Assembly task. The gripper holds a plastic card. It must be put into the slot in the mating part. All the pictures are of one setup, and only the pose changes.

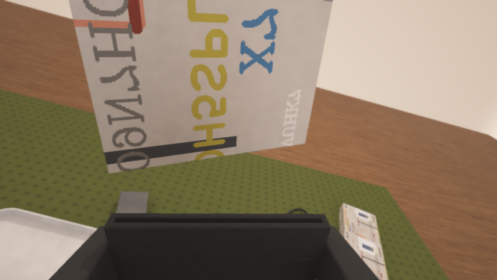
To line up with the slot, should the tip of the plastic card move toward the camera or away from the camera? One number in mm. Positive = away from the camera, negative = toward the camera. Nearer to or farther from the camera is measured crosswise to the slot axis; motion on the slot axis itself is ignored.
-9.2
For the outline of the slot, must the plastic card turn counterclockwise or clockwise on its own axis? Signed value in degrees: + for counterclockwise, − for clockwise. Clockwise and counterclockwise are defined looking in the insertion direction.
-19
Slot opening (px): [221, 219]

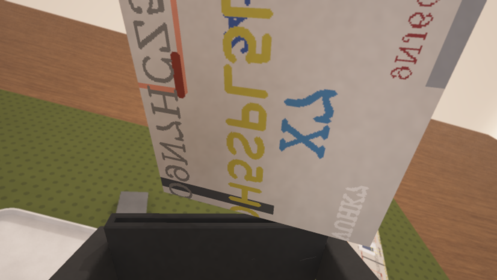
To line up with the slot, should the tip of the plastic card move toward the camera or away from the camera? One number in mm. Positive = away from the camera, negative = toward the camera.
1.3
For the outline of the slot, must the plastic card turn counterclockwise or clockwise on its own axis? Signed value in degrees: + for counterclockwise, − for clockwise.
22
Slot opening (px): [221, 219]

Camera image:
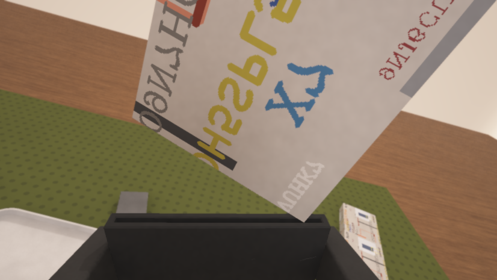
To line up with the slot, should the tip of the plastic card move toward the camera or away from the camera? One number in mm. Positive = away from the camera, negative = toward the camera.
-7.3
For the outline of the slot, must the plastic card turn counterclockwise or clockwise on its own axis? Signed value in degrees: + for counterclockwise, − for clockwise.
23
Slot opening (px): [221, 219]

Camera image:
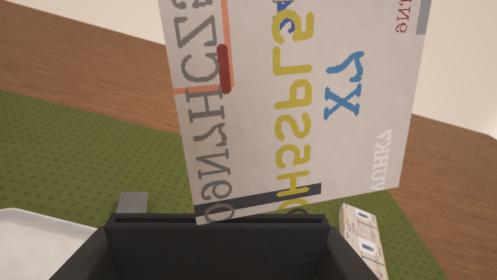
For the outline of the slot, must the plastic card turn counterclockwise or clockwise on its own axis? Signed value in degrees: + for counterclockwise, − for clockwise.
-9
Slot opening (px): [221, 219]
